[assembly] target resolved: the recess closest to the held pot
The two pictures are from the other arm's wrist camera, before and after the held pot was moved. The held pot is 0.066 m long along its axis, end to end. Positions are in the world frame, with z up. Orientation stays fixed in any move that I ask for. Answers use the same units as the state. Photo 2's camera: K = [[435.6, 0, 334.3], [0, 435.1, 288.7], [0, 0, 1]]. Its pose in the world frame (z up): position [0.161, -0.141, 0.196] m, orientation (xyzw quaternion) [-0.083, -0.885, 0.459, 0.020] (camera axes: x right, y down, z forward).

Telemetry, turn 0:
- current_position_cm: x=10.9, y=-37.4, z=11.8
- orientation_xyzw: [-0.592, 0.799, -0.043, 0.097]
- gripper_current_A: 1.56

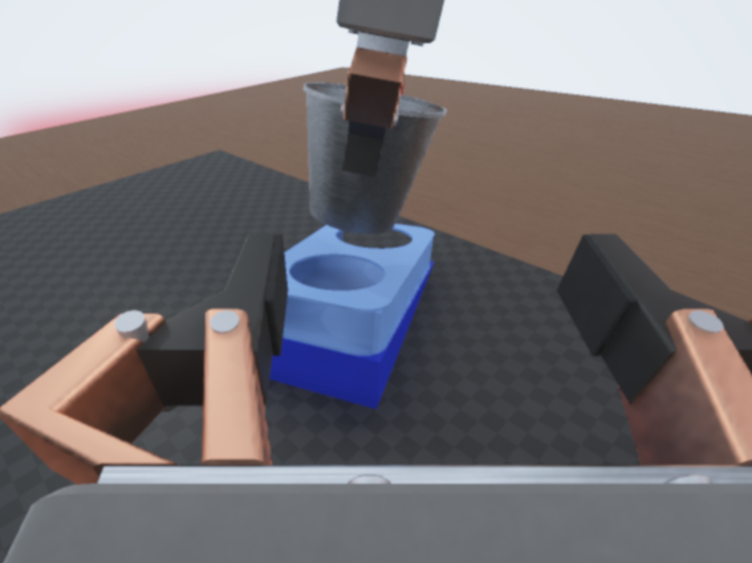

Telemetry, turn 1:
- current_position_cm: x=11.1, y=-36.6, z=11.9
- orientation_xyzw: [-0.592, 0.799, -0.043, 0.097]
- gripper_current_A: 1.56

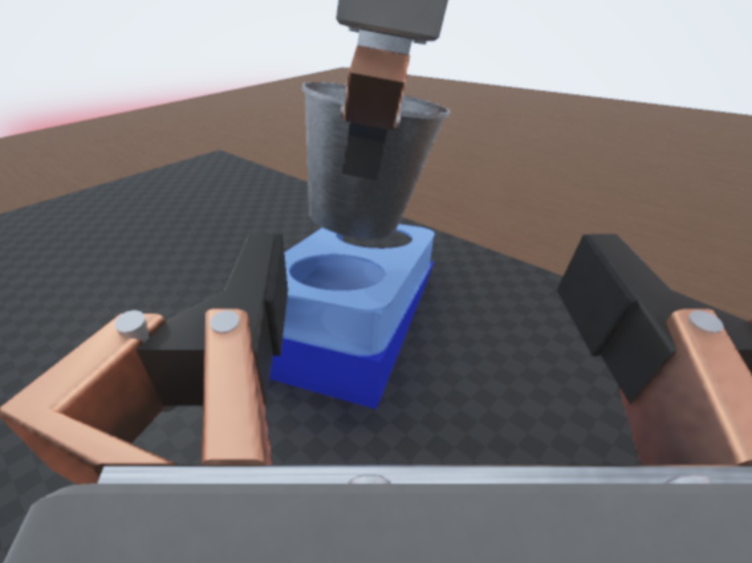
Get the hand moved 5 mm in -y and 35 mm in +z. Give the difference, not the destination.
x=0.0, y=-0.5, z=3.5

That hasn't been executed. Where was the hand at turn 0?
x=10.9, y=-37.4, z=11.8
